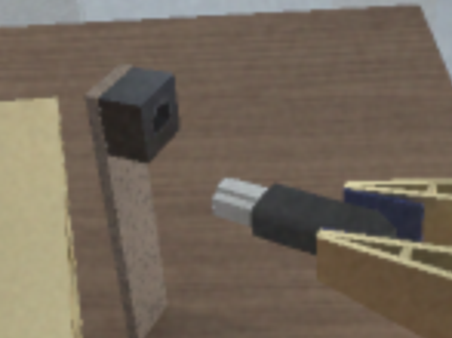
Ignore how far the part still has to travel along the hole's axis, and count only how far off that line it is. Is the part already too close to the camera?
Yes
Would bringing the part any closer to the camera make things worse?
Yes
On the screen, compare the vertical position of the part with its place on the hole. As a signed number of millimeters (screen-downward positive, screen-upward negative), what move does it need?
-22 mm
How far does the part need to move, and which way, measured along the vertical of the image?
22 mm toward the top
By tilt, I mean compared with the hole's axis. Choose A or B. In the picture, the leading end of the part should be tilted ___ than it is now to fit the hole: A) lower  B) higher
A
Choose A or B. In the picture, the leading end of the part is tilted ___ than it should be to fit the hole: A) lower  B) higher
B
